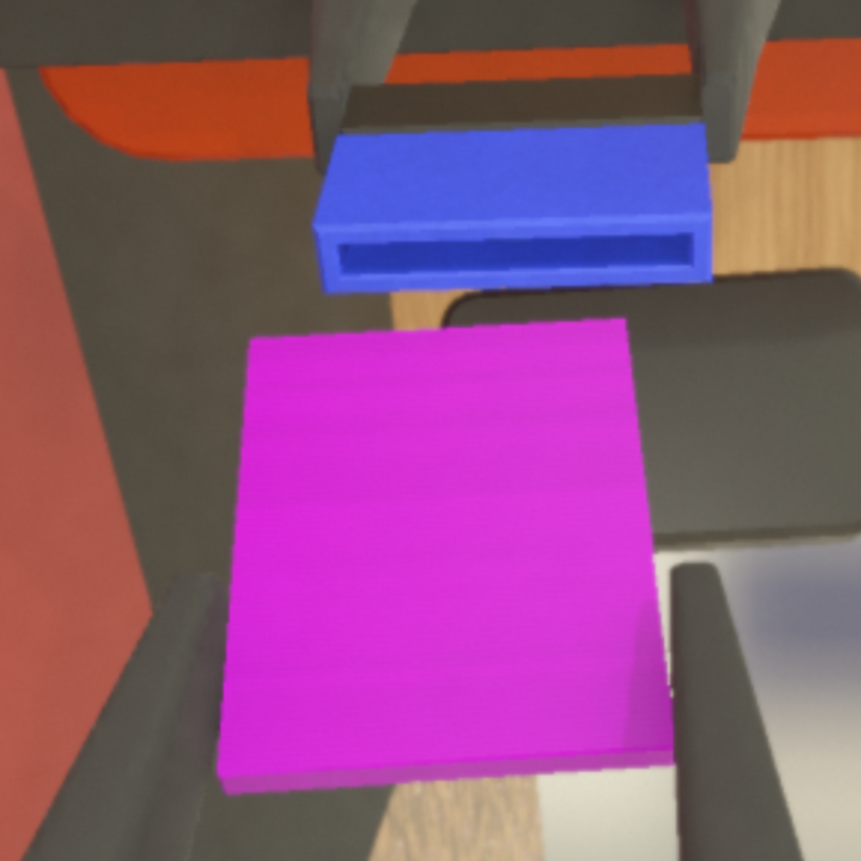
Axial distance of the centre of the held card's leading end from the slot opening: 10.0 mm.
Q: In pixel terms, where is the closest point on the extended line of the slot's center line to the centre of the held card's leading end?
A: (507, 336)

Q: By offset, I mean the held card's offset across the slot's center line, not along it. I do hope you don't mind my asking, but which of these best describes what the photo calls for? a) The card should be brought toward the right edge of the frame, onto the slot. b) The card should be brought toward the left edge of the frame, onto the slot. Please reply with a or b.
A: a

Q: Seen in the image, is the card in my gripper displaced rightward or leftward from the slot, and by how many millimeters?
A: Leftward, 4.3 mm

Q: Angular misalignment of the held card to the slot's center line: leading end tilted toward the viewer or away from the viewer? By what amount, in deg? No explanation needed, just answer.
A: Toward, 12°

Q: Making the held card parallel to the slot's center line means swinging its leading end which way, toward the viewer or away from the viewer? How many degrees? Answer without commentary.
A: Away, 12°

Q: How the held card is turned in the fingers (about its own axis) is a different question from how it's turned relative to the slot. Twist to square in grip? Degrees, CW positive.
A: -2°

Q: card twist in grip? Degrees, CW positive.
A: +2°

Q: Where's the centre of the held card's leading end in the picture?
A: (439, 338)

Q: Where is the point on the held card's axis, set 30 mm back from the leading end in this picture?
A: (448, 739)

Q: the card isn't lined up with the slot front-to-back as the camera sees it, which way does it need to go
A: forward, toward the camera

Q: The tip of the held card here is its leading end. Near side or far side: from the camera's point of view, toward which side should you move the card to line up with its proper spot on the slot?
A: Near side

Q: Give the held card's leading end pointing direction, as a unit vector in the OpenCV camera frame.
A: [-0.06, -0.76, 0.65]

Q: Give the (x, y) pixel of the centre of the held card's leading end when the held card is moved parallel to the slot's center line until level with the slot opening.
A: (450, 258)

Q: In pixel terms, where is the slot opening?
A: (514, 256)

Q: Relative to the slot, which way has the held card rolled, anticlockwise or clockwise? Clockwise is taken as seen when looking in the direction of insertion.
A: Clockwise

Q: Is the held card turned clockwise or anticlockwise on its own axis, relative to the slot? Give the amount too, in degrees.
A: Clockwise, 2°

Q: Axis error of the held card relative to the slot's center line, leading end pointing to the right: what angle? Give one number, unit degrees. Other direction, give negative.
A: -6
